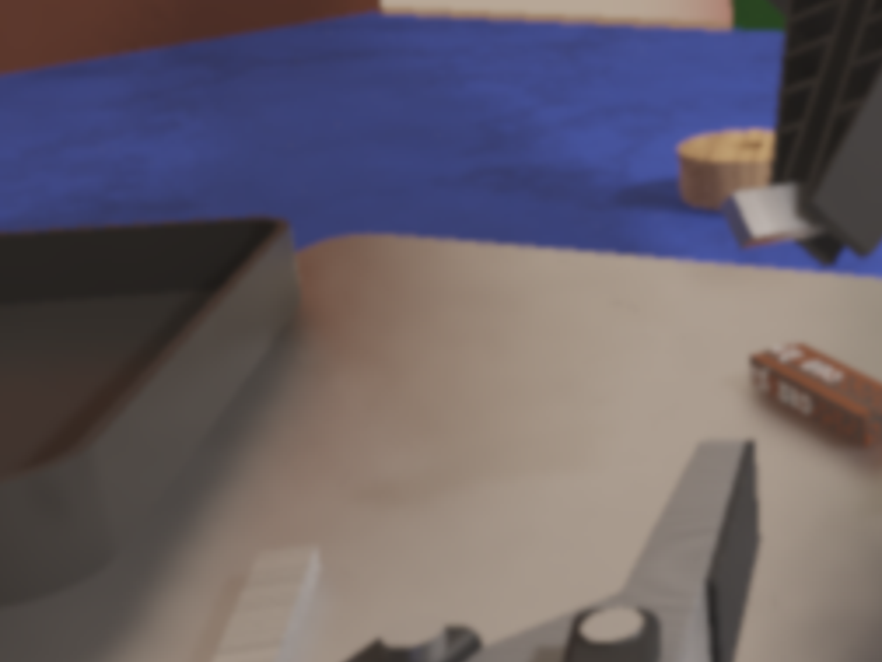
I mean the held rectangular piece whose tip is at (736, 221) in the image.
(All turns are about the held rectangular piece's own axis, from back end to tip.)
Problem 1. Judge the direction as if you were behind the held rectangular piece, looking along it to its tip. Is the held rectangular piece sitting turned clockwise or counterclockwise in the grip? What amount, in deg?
Clockwise, 18°
